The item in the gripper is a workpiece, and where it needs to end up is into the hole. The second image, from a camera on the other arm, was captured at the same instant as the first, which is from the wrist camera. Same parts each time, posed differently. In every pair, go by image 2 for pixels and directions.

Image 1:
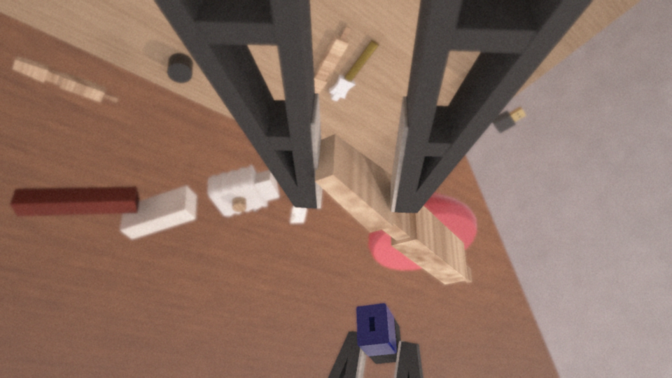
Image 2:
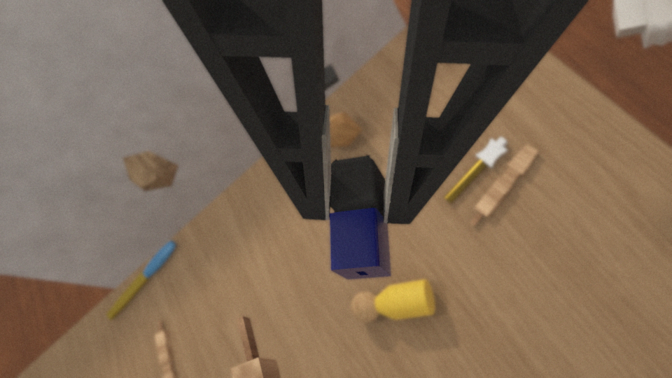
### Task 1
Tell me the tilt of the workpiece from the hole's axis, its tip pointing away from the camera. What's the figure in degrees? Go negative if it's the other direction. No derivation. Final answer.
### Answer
8
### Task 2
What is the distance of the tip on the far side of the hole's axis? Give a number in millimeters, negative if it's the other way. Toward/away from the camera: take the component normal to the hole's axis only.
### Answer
20
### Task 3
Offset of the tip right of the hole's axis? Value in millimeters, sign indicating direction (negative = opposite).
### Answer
-26
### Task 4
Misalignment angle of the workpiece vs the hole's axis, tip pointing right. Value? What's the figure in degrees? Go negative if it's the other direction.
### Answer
-16
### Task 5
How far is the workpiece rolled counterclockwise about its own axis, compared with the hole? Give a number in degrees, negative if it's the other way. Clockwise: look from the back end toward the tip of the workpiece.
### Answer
-4
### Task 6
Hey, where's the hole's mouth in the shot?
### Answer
(362, 273)
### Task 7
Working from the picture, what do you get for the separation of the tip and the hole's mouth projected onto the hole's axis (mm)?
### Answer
7 mm

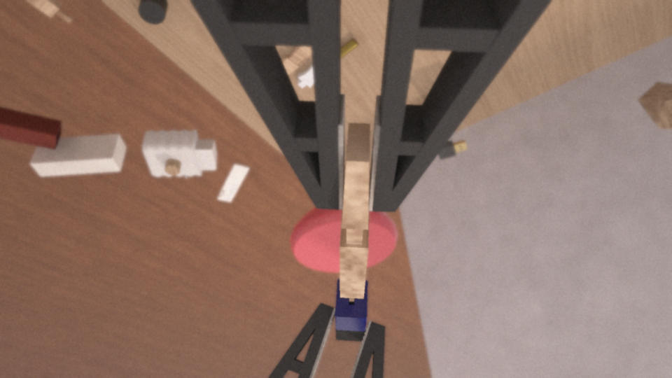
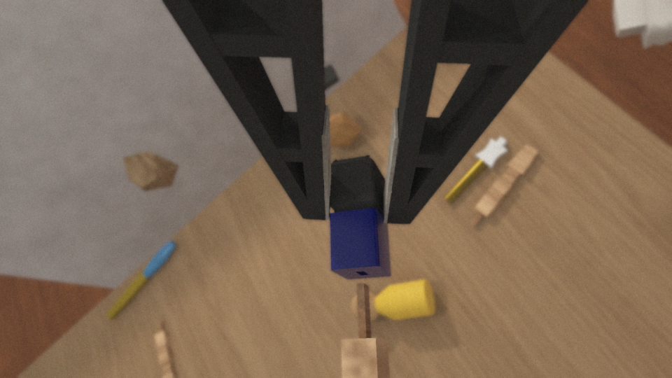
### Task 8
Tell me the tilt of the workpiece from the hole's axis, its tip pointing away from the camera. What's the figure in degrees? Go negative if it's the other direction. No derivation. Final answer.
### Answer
0
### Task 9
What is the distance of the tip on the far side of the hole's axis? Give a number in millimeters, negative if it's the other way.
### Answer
0
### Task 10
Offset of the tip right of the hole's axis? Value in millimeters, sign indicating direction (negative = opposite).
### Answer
0
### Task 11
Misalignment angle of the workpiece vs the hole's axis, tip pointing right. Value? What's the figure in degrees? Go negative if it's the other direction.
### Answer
0
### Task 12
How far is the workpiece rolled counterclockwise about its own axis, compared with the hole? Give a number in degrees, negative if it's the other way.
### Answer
0
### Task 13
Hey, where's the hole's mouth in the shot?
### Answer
(362, 273)
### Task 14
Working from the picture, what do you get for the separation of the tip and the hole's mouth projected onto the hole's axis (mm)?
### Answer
2 mm

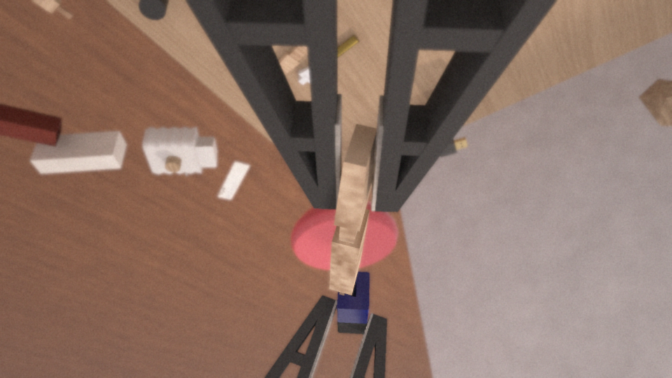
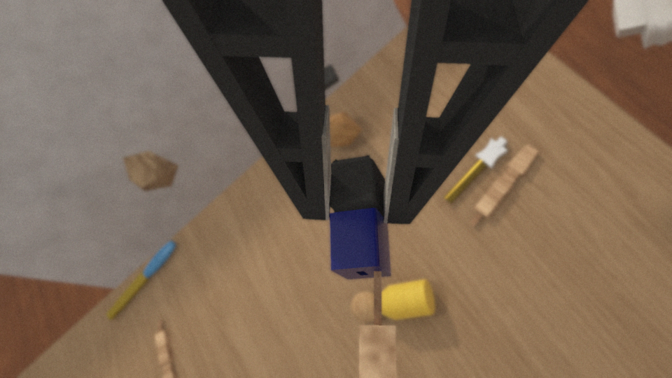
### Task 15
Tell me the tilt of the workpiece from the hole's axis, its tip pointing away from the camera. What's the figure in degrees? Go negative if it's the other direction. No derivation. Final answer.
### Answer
1
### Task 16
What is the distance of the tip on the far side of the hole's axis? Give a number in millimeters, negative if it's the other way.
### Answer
-1
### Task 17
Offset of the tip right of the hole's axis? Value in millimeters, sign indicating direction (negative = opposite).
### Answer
3
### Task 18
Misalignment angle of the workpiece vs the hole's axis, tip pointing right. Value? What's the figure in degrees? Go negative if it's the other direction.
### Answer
3
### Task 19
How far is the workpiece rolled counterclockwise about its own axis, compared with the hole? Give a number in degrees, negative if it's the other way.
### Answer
-12
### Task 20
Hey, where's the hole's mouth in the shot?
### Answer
(362, 273)
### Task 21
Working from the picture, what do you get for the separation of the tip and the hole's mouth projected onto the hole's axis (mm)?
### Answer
0 mm

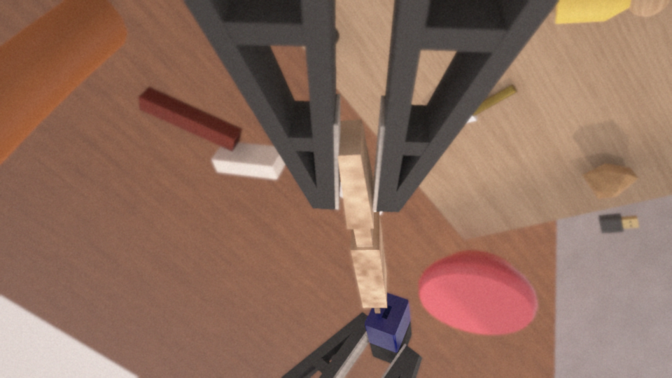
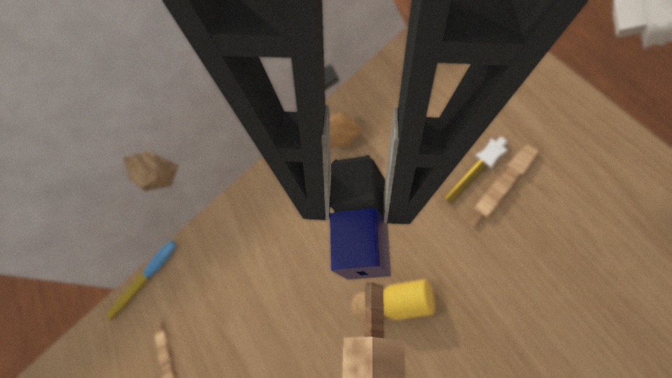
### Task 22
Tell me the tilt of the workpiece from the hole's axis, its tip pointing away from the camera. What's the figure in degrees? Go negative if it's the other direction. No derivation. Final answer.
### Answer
2
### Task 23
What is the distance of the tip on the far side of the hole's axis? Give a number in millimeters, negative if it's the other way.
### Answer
-1
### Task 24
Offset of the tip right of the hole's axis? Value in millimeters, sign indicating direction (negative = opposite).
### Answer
2
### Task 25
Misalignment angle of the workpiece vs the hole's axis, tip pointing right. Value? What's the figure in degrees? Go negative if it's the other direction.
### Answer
3
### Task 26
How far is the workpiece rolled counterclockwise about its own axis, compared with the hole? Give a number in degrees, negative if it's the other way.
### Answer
22
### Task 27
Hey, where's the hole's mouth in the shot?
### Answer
(362, 273)
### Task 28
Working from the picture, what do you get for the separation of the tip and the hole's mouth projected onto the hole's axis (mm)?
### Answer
2 mm

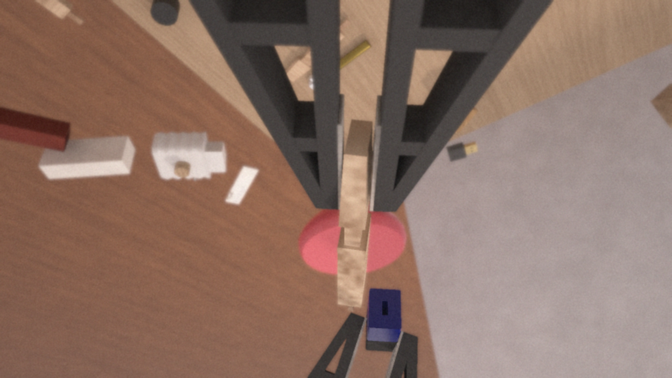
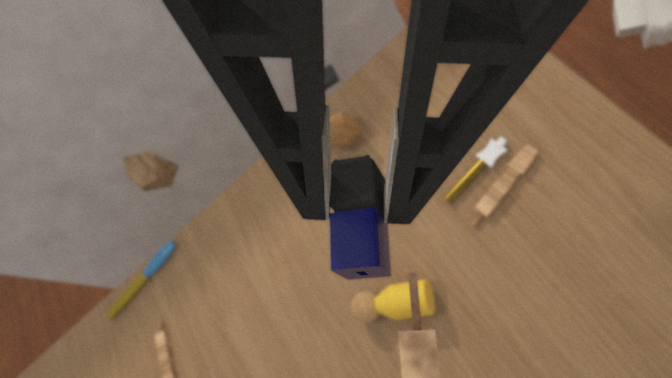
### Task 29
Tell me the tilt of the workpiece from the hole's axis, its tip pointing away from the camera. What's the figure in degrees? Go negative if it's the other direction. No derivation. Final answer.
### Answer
-3
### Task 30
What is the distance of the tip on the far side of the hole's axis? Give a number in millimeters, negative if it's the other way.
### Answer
-2
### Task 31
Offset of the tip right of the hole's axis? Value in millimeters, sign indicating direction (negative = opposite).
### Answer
10
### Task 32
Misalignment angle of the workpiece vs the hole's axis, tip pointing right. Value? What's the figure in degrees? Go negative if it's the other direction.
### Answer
-1
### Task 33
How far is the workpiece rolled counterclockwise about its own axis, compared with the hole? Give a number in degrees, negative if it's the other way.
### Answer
-6
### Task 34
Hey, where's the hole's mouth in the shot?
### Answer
(362, 273)
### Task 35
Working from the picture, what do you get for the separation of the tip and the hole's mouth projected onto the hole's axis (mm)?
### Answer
1 mm

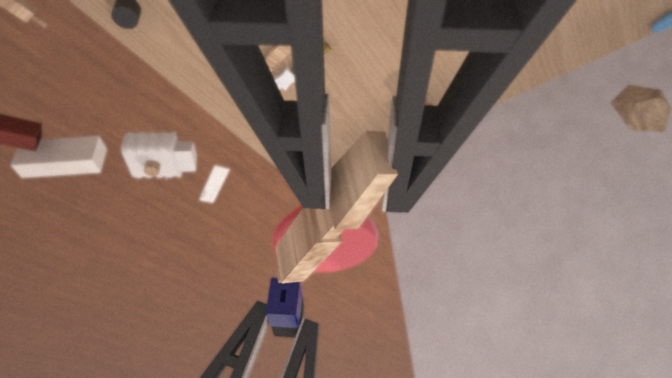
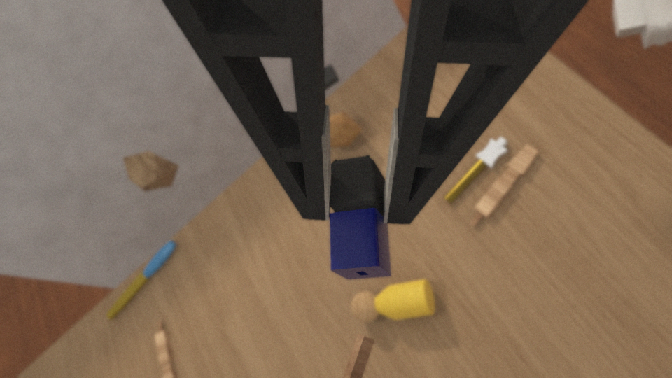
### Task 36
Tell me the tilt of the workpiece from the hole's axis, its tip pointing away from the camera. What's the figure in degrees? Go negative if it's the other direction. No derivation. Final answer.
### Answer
-2
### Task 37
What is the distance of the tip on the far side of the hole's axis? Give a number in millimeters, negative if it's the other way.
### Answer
1
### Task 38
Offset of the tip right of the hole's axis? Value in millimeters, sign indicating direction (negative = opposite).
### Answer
0
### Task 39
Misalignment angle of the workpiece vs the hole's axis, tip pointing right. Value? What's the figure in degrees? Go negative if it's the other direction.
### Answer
22
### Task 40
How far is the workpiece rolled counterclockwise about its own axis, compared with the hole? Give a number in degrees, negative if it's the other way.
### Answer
17
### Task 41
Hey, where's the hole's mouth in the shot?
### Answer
(362, 273)
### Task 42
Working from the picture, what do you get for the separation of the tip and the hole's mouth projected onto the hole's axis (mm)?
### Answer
12 mm
